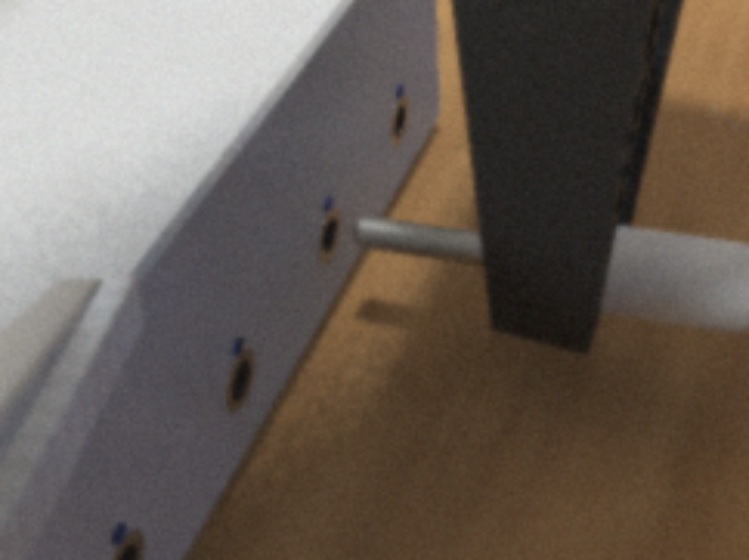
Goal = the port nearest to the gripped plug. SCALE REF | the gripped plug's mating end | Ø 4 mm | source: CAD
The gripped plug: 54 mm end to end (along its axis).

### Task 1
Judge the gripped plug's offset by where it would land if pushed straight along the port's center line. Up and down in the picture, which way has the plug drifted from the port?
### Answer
Up
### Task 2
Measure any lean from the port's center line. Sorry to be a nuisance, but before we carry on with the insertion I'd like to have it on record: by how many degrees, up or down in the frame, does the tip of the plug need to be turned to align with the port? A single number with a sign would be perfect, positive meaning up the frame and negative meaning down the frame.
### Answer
+3°
